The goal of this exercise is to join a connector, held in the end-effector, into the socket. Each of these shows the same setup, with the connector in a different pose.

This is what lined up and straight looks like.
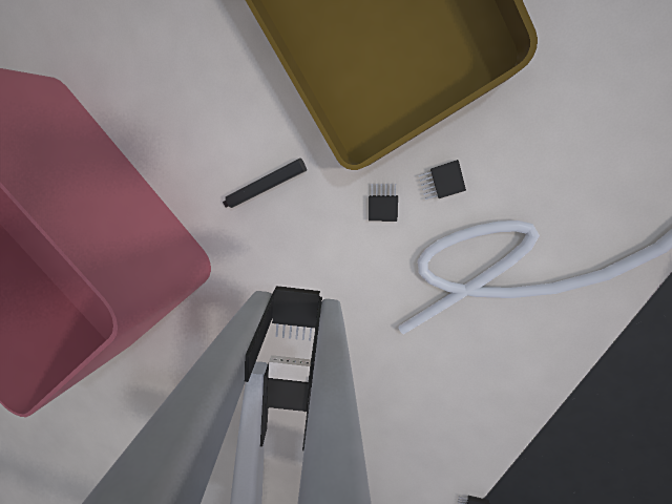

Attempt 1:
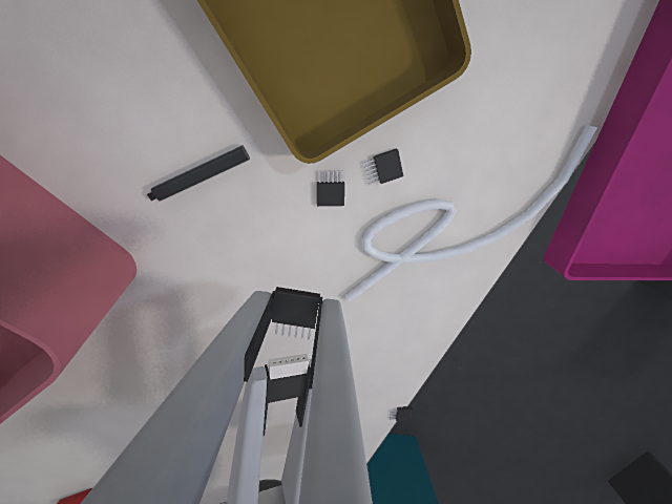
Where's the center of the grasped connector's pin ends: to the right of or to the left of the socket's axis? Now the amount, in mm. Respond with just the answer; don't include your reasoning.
0.0 mm
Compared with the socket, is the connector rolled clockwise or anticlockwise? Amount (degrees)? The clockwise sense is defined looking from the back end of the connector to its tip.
23 degrees clockwise
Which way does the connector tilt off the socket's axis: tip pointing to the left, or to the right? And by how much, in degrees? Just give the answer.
1 degree right
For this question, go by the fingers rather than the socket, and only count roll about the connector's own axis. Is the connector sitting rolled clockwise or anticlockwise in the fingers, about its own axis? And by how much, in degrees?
1 degree clockwise
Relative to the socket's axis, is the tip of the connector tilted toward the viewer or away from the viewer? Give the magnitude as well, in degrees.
0 degrees

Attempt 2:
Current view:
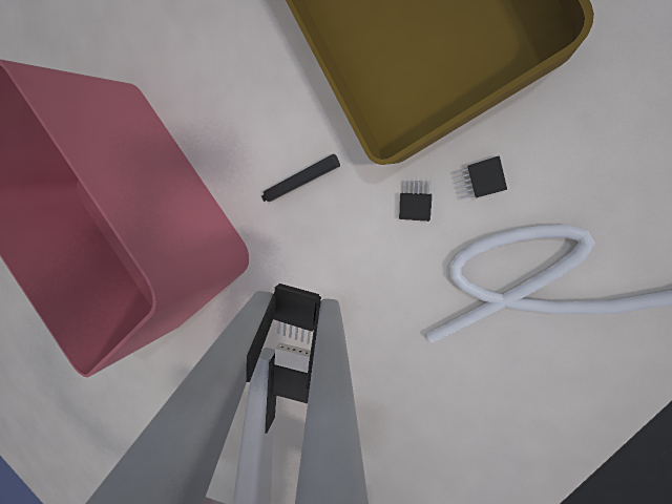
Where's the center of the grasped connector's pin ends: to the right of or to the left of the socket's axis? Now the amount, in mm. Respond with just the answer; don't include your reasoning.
2.1 mm left
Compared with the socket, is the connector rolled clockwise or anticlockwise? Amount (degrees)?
7 degrees clockwise
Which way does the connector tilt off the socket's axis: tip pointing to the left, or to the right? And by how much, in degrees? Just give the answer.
0 degrees
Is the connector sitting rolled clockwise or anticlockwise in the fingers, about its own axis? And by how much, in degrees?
19 degrees clockwise
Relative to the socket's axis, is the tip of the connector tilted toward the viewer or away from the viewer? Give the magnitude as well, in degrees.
0 degrees

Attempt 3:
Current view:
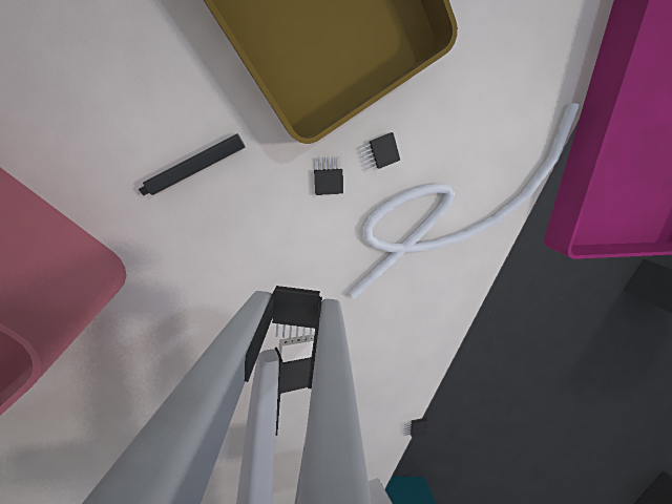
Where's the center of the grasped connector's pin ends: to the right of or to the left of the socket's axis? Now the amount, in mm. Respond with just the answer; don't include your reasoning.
3.2 mm left
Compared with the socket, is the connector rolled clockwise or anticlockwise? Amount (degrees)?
26 degrees clockwise
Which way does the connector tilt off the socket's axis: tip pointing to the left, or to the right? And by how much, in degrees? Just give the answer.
0 degrees
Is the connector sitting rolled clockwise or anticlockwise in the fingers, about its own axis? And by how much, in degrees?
1 degree clockwise
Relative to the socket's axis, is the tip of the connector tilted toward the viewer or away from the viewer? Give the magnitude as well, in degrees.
0 degrees

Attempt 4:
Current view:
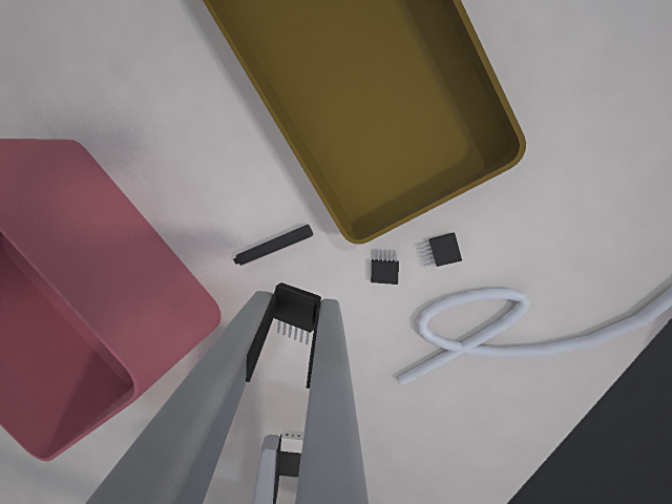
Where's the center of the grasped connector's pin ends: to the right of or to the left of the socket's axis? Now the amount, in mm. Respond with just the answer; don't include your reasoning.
7.7 mm left
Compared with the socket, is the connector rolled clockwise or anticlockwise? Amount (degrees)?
24 degrees clockwise
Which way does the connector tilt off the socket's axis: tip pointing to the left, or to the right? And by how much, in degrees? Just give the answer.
1 degree left
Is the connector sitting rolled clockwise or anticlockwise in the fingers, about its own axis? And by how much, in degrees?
24 degrees clockwise
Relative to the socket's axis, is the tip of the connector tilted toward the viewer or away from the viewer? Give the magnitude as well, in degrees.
0 degrees
